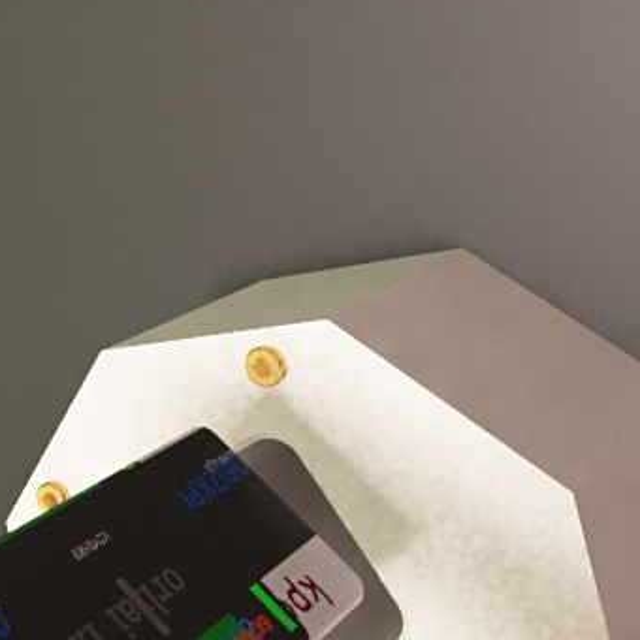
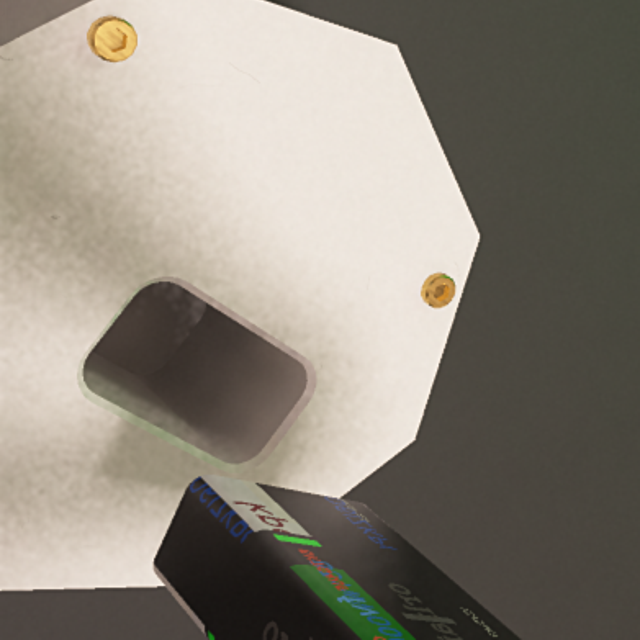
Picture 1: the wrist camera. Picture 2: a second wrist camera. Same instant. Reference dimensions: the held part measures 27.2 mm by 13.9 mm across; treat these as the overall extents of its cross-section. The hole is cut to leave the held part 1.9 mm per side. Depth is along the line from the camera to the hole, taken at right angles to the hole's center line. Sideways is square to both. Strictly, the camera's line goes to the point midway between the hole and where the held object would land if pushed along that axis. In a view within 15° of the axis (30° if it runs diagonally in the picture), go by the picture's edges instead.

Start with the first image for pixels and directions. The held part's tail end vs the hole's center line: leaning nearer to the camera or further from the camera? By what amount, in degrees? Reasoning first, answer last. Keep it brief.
If it were straight, the held part would be seen about 32° from end-on
It's seen about 32° from end-on
Its tail end leans 32 - 32 = 0°
Answer: 0°
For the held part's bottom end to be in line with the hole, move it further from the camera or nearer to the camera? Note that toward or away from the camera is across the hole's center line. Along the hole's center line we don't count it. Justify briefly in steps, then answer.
The first image: tip at x=248, y=537, hole at x=292, y=557
The second image: tip at x=267, y=538, hole at x=205, y=379
Let g be the gap along the axis, d the offset away from the first image's camera, and s the offset downward in the first image
s ≈ -5.1 mm
In the first image it looks 2.5 mm out along the axis: 0.52 g + 0.85 d + 0.02 s = 2.5
In the second image it looks 19.8 mm out along the axis: 0.52 g - 0.25 d - 0.81 s = 19.8
Solving: g = 24.4 mm, d = -11.9 mm
Answer: further
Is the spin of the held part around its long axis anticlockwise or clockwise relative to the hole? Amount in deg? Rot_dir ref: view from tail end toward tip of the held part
anticlockwise, 14°
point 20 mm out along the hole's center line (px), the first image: x=228, y=609
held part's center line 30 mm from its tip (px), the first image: x=126, y=628
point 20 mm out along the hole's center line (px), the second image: x=267, y=433
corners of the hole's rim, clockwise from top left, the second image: x=157, y=271, x=321, y=375, x=248, y=475, x=70, y=382
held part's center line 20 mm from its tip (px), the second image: x=341, y=613
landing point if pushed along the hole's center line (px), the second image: x=192, y=463
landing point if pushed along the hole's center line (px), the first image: x=326, y=479
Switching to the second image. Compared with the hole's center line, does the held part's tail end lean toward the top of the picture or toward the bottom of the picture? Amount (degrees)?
0°
